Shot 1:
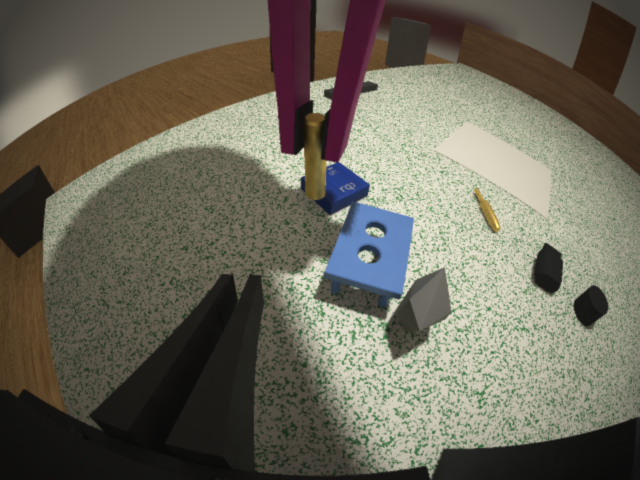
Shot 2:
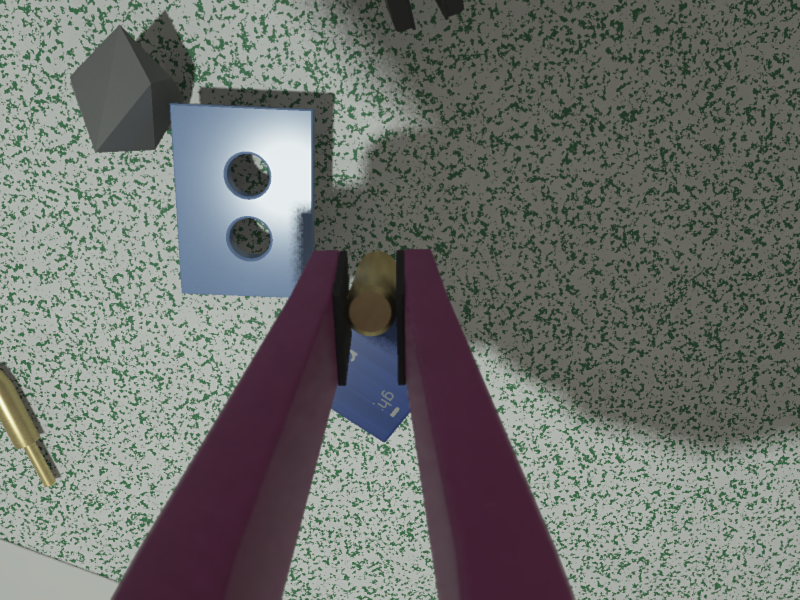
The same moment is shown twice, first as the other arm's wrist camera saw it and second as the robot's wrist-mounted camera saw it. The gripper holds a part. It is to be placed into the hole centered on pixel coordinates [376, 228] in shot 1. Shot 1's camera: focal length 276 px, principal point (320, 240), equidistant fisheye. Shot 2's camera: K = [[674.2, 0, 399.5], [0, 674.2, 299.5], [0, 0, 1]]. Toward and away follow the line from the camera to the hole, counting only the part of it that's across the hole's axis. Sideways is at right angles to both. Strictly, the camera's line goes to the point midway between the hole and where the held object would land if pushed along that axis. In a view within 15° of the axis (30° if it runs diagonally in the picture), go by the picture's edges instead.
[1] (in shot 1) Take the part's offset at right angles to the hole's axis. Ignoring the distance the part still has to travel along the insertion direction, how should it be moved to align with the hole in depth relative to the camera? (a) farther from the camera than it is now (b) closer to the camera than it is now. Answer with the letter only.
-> b
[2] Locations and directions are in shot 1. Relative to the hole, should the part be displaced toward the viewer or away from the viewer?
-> Toward the viewer
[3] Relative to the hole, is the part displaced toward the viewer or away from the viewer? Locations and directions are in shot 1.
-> Away from the viewer
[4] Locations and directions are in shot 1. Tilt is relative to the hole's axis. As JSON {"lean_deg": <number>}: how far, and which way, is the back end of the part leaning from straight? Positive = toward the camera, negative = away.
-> {"lean_deg": 6}
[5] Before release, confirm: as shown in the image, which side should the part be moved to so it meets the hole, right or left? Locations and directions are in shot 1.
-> Right
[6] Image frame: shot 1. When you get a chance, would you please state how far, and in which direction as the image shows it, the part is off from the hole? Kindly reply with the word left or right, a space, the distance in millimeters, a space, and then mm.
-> left 35.8 mm
